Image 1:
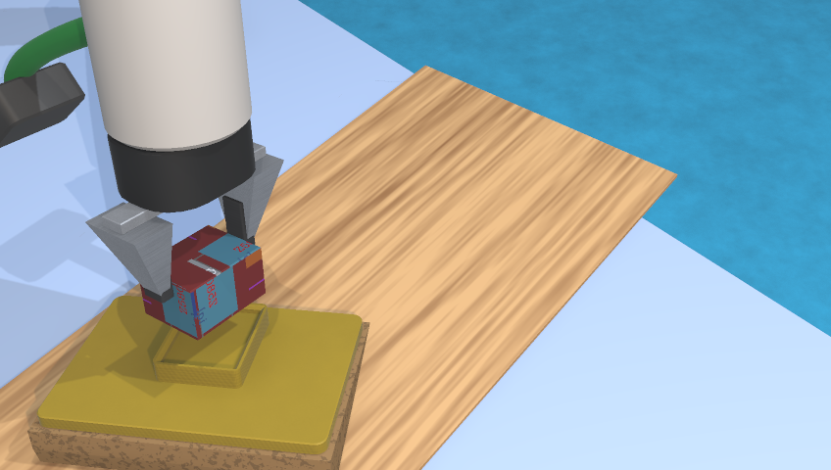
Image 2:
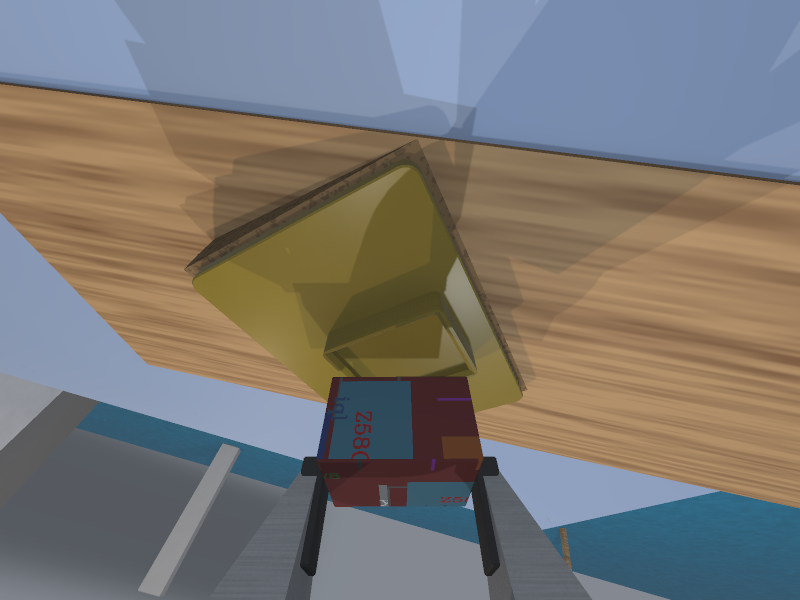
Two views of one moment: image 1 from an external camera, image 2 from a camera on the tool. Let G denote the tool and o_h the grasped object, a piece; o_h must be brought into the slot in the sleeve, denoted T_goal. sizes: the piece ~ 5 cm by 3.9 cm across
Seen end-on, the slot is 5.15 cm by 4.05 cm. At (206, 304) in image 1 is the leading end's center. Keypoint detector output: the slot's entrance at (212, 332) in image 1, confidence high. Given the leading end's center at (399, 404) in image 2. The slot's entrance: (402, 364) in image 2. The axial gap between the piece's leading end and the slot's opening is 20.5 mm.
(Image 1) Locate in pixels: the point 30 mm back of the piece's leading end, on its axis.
(199, 257)
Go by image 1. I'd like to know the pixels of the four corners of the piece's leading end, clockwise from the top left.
(147, 314), (214, 271), (264, 294), (198, 340)
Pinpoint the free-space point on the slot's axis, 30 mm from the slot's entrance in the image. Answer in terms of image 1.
(205, 288)
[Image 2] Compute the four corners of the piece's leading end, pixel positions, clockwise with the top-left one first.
(334, 376), (464, 376), (453, 427), (345, 428)
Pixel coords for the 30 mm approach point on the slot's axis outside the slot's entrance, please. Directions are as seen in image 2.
(402, 425)
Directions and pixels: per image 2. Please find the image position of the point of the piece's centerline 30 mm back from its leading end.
(400, 484)
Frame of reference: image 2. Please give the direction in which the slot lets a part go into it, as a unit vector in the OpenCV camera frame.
[0.00, -0.64, 0.77]
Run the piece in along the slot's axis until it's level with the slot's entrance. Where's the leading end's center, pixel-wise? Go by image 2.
(399, 365)
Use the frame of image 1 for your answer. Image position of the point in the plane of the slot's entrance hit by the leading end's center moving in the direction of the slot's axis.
(211, 334)
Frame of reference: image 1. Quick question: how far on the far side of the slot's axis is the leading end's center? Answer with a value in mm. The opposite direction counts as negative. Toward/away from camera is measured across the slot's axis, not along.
-1.2
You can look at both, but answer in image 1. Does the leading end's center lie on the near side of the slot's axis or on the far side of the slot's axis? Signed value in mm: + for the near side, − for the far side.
1.2
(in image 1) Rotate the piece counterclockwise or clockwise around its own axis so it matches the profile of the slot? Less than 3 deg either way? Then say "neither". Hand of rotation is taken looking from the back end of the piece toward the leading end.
counterclockwise
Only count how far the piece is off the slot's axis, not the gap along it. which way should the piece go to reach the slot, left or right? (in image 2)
right
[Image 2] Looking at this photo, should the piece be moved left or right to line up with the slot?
It should be moved right.
